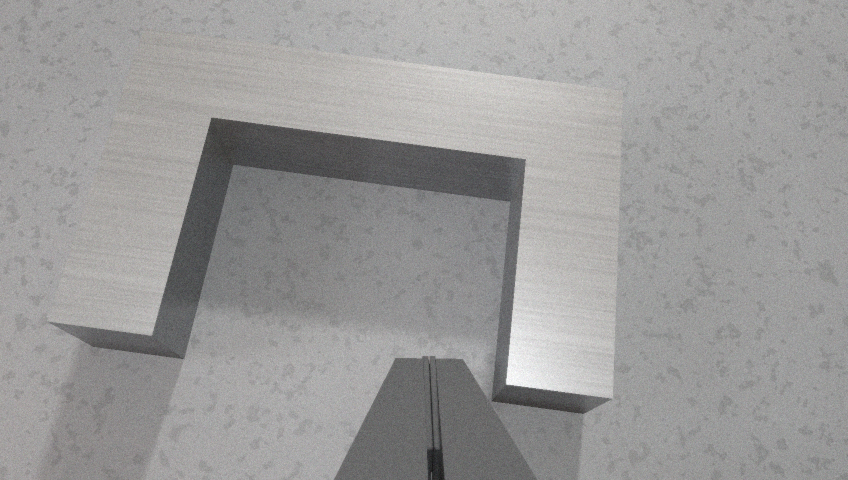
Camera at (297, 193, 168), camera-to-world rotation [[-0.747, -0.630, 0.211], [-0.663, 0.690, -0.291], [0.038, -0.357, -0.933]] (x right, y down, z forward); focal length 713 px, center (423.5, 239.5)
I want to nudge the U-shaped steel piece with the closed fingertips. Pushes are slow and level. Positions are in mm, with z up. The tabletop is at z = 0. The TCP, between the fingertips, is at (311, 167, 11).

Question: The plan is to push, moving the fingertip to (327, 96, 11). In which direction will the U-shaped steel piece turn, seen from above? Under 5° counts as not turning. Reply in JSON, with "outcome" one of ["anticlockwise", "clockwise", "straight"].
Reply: {"outcome": "anticlockwise"}

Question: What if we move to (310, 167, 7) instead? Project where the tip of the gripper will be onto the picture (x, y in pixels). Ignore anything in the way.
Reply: (429, 377)
